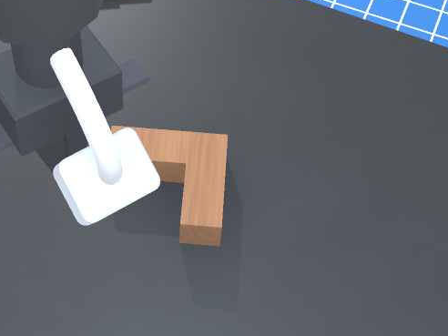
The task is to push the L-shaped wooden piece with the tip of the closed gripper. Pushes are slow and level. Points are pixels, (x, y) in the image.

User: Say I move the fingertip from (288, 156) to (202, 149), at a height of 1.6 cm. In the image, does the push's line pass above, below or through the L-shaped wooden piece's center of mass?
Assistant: Above it

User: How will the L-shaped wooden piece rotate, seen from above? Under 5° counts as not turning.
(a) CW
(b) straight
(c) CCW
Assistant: c
